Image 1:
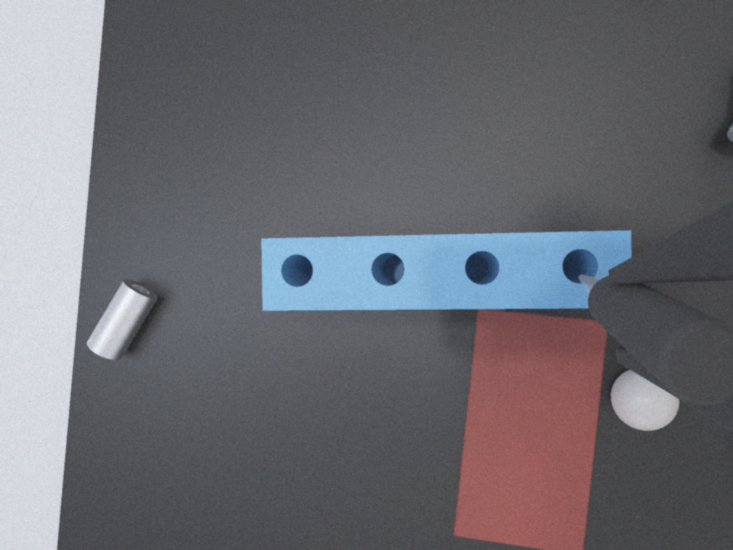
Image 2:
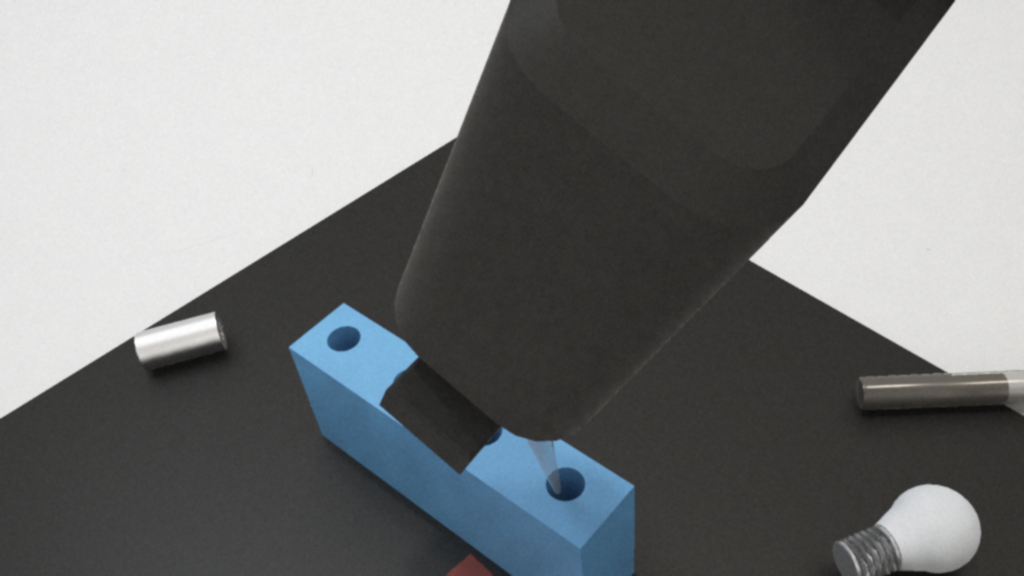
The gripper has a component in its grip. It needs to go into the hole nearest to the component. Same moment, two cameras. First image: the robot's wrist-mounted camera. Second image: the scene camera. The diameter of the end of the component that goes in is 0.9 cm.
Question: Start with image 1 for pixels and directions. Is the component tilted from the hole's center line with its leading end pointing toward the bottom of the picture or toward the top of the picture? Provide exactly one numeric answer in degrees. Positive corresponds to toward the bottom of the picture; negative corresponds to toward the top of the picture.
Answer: -7
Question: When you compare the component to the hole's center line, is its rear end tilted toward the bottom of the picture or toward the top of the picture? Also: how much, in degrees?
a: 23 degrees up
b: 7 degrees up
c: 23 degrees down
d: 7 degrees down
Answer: d
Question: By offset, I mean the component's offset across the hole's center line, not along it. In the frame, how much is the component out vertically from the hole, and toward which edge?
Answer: 3.5 mm, toward the bottom edge
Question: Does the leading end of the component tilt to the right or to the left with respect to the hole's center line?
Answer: right
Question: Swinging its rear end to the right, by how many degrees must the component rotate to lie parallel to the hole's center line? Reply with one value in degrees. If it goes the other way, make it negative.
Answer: +3
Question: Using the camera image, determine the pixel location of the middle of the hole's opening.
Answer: (580, 266)
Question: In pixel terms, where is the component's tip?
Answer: (581, 277)
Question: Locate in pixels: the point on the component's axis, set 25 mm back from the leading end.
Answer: (599, 290)
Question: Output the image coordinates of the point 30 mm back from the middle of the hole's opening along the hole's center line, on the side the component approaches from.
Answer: (607, 265)
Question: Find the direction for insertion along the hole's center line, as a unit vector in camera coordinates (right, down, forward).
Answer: [0.12, -0.01, 0.99]
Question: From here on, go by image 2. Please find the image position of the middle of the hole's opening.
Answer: (565, 484)
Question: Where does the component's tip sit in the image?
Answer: (557, 490)
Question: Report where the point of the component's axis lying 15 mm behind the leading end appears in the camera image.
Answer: (548, 462)
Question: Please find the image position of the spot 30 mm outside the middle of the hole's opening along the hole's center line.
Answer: (559, 417)
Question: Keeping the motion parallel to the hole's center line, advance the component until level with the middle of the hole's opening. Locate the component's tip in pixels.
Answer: (558, 493)
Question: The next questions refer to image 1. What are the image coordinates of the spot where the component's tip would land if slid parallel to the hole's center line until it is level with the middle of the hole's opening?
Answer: (580, 277)
